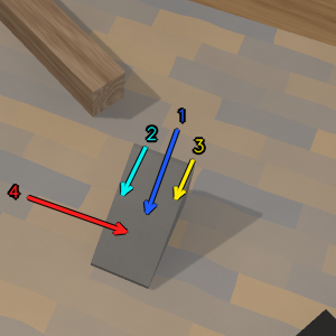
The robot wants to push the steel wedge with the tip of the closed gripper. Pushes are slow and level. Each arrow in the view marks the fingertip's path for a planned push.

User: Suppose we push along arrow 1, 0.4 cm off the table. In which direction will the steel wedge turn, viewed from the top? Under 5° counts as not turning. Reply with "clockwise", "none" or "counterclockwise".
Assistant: none
